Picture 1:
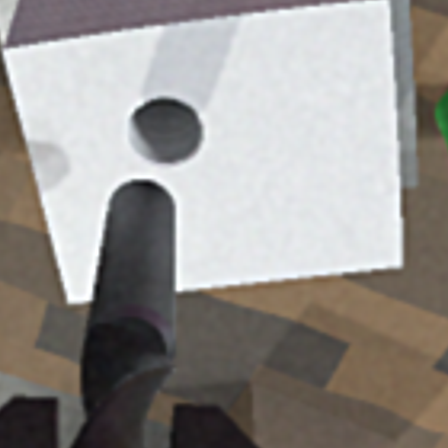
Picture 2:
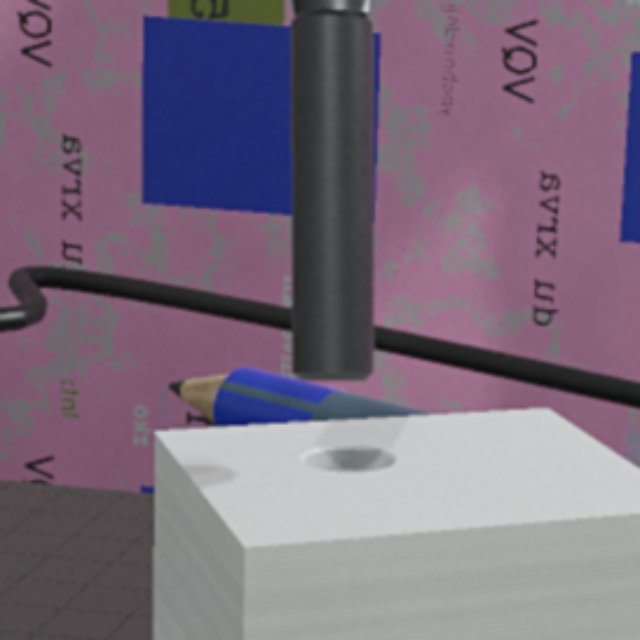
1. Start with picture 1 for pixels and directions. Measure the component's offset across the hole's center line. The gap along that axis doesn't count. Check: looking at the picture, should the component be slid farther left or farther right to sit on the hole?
Farther right
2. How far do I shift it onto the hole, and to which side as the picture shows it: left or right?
2 mm to the right
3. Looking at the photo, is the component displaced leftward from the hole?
Yes
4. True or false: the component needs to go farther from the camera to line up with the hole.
False
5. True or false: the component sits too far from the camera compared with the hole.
True
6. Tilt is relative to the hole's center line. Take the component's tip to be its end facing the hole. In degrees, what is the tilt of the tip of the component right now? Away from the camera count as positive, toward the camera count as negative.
+13.8°
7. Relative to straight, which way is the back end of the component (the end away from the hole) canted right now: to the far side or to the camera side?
Camera side
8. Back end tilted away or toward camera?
toward
